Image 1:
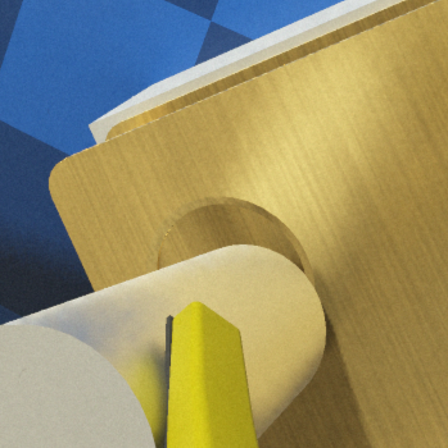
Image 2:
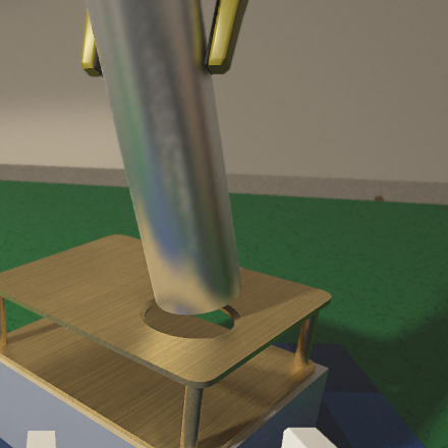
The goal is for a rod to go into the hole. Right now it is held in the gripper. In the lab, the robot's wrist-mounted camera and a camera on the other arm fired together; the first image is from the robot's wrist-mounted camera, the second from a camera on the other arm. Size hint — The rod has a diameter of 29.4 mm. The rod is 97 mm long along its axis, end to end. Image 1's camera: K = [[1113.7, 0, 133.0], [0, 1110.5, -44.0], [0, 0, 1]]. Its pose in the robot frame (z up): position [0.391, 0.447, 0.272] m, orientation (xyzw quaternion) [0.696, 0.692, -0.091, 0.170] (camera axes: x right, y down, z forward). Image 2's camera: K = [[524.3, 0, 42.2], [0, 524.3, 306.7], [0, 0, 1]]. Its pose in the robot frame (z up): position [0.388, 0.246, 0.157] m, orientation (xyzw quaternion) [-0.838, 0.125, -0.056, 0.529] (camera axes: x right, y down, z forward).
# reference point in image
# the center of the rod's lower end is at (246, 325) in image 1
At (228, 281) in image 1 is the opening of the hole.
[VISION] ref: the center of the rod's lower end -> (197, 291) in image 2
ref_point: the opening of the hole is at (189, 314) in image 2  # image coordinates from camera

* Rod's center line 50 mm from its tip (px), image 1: (164, 379)
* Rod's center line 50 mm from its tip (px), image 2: (171, 152)
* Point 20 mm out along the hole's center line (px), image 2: (194, 260)
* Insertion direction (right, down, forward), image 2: [0.04, 0.90, 0.43]
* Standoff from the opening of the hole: 5.7 mm
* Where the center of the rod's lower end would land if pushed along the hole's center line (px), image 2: (196, 306)
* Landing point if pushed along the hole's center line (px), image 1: (254, 313)
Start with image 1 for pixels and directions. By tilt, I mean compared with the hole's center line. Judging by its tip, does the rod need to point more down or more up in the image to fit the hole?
up
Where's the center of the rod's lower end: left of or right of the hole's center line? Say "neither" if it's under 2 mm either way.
Right
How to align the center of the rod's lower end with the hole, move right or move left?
Left
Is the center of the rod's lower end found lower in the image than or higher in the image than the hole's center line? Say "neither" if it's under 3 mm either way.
Lower
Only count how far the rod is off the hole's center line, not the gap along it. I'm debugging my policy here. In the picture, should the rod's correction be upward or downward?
Upward
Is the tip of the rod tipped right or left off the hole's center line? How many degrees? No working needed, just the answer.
Left, 1°
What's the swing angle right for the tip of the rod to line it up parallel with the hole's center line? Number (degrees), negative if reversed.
1
